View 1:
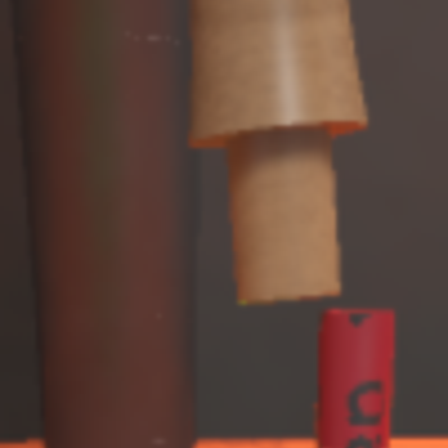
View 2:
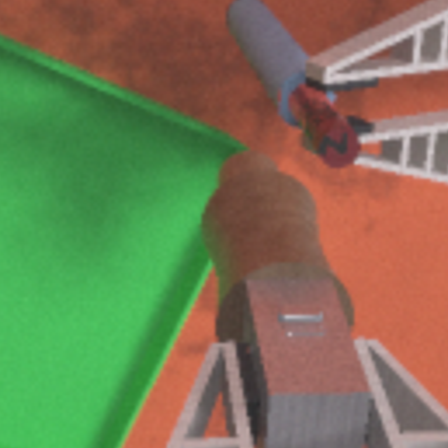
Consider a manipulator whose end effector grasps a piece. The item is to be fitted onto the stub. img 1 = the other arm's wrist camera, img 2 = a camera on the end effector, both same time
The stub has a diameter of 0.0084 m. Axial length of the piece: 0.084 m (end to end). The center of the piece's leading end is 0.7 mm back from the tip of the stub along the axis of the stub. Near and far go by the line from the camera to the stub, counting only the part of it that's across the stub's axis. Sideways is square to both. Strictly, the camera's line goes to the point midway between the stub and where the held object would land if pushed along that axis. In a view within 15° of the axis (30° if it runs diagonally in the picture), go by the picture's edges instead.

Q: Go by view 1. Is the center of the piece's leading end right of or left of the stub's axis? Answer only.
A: Left
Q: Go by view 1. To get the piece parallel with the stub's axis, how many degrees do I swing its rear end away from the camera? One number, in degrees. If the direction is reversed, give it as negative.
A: -0.5
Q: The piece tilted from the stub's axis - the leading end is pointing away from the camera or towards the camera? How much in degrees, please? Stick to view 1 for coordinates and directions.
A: 0.5° towards
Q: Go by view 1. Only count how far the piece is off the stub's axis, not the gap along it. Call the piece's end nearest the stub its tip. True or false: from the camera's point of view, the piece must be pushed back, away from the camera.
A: False
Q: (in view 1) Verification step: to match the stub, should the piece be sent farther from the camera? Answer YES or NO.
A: NO
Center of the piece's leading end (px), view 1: (288, 298)
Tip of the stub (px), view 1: (357, 311)
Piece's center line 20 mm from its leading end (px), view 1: (277, 133)
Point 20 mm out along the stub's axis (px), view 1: (364, 123)
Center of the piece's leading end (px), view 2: (247, 180)
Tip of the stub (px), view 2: (339, 148)
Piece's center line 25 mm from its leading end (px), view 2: (262, 237)
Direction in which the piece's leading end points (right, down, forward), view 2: [-0.02, -0.58, 0.82]
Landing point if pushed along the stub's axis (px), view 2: (247, 179)
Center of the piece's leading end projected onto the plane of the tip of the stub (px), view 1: (288, 304)
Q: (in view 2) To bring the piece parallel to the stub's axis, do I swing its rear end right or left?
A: Right
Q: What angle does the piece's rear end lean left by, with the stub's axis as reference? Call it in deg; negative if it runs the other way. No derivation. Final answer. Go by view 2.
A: 3.8
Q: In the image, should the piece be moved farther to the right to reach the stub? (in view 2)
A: Yes
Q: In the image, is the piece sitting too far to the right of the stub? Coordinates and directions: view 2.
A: No
